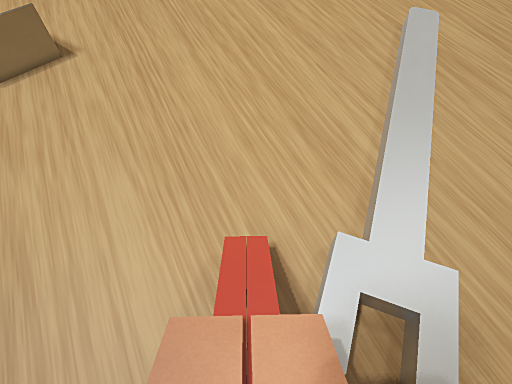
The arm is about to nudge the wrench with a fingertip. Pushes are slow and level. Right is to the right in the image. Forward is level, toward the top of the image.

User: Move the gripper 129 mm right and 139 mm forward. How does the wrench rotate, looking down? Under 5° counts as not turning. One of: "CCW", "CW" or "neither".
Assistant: CW

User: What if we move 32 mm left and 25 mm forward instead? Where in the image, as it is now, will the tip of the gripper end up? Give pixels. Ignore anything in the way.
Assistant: (183, 200)

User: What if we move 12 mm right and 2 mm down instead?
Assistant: (271, 250)
